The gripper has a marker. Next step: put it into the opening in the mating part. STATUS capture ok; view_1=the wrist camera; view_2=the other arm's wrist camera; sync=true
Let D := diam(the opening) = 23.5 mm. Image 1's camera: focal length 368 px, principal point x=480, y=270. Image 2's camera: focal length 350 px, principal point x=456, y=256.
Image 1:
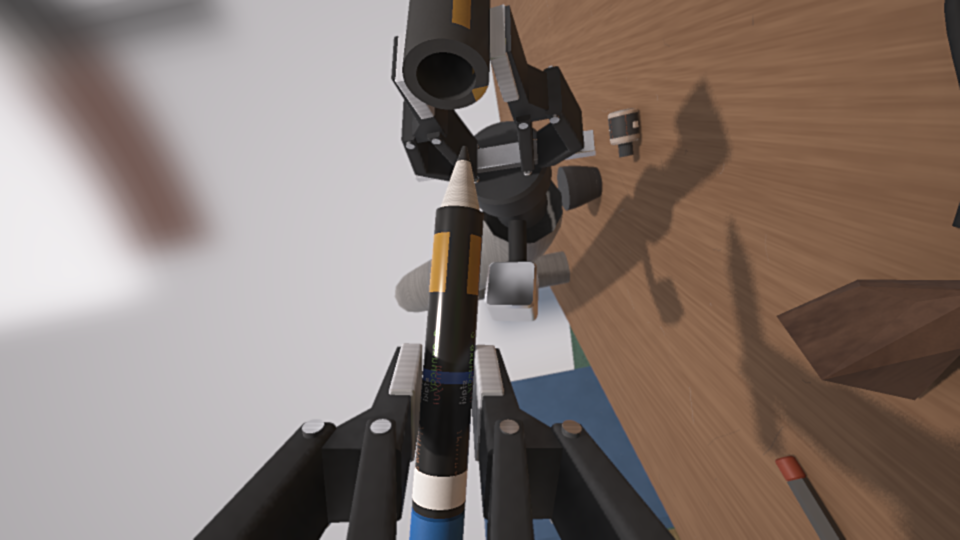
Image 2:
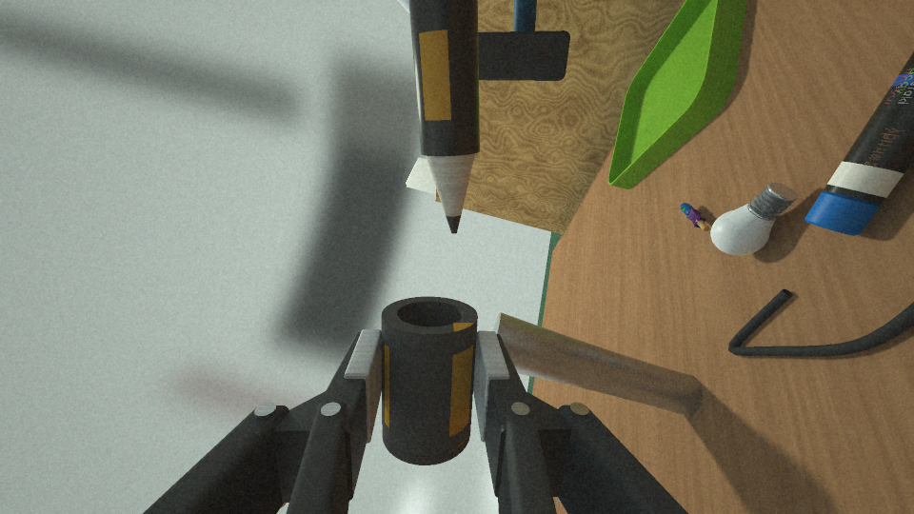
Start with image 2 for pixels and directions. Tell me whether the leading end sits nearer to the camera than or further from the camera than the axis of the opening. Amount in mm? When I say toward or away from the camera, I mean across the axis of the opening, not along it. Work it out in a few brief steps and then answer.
Image 2: leading end at x=454, y=232, opening at x=430, y=312
Image 1: leading end at x=464, y=147, opening at x=446, y=78
Let g be the gap along the axis, d the offset away from image 2's camera, and s the offset to the right in image 2
s ≈ 7.2 mm
In image 2 it looks 25.9 mm out along the axis: 0.92 g + 0.38 d - 0.01 s = 25.9
In image 1 it looks 22.0 mm out along the axis: 0.7 g - 0.66 d - 0.27 s = 22.0
Solving: g = 30.1 mm, d = -4.4 mm
=> Nearer, 4.4 mm

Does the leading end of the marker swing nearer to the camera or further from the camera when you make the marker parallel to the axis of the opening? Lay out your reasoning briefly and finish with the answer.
If it were straight, the marker would be seen about 81° from end-on
It's seen about 71° from end-on
Its back end leans 81 - 71 = 10° nearer to the camera, so its leading end points further from the camera
=> Nearer

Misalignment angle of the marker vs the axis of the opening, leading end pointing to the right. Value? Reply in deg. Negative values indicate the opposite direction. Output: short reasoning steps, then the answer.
Leading end at x=454, y=232
50 mm back along its center line: x=446, y=58
If it were straight, that would be at x=461, y=64
The difference has a component of 16.2 px to the left
At about 3.55 px/mm, that's 16.2 / 3.55 = 4.6 mm
Its back end leans asin(4.6 / 50) = 5° that way, so its leading end points to the right
=> 5

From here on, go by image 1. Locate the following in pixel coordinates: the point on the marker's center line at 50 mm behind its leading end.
x=455, y=280

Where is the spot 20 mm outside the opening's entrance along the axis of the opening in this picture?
x=443, y=120

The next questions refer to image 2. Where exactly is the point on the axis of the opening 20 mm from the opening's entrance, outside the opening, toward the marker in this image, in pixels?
x=431, y=258

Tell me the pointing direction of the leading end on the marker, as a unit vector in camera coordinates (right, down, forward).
[0.04, 0.92, 0.39]

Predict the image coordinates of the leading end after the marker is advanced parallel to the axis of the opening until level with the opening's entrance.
x=450, y=318

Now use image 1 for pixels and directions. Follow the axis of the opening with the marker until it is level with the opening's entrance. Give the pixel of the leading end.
x=467, y=83

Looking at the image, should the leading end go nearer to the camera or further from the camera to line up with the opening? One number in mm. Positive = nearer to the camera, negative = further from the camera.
1.7

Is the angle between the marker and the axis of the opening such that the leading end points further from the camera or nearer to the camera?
Nearer
